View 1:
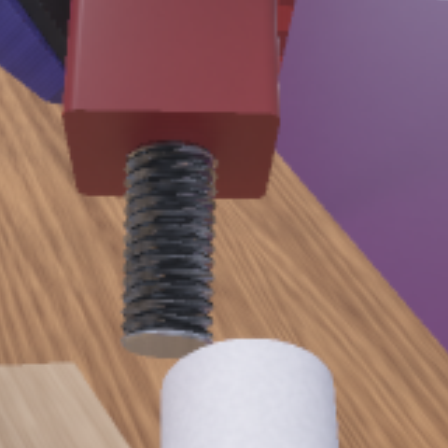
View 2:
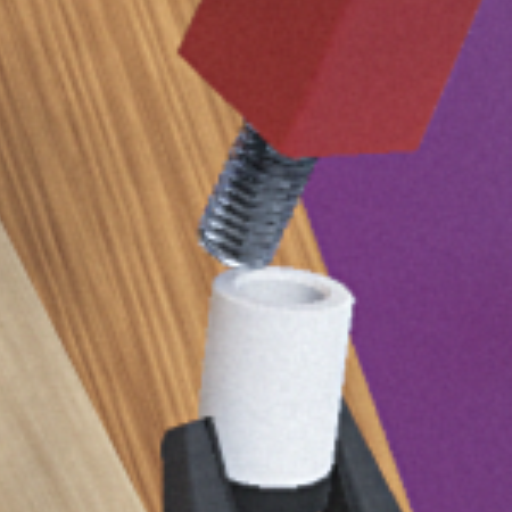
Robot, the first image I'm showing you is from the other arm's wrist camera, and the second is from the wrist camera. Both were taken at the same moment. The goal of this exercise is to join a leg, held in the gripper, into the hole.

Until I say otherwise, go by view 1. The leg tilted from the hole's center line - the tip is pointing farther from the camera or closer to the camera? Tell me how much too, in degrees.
farther, 21 degrees
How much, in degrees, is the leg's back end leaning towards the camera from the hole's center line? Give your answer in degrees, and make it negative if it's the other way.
21
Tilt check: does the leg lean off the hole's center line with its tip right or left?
left
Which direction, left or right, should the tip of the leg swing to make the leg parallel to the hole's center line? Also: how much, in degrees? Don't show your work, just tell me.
right, 2 degrees
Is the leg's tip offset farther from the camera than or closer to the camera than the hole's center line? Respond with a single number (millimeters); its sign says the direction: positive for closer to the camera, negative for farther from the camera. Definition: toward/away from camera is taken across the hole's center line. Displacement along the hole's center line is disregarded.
-1
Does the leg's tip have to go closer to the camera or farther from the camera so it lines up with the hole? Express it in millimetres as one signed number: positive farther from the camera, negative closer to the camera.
-1
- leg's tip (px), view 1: (167, 347)
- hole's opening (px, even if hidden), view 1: (247, 387)
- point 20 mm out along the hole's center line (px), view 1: (241, 237)
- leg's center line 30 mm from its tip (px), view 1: (173, 78)
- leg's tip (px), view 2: (232, 246)
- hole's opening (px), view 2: (282, 287)
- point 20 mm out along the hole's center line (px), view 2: (301, 129)
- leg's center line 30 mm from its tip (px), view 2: (328, 30)
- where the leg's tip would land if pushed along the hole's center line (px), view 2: (227, 293)
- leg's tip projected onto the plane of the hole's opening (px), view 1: (167, 393)
